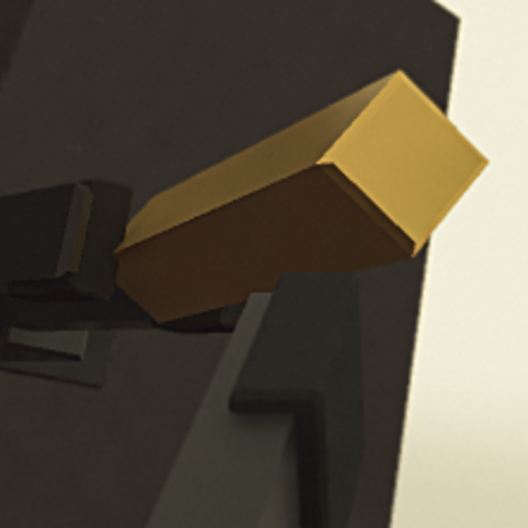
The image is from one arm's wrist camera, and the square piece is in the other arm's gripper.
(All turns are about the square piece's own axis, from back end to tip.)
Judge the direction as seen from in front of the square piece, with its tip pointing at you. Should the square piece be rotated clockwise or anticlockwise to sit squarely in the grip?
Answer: anticlockwise
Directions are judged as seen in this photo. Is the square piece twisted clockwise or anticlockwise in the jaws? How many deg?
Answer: clockwise, 31°
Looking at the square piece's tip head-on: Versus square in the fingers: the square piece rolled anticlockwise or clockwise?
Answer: clockwise
